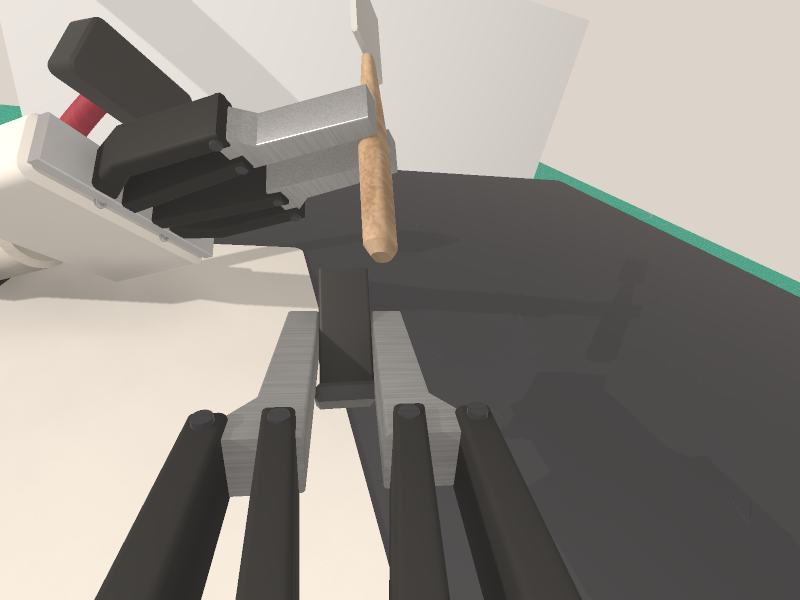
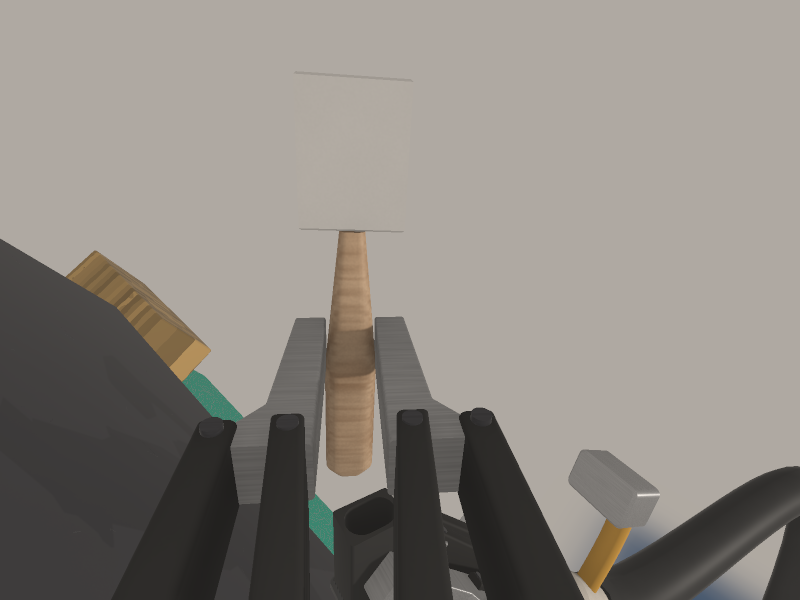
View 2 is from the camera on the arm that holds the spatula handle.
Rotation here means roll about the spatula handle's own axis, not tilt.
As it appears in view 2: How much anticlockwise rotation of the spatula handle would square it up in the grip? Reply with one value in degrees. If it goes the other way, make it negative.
0
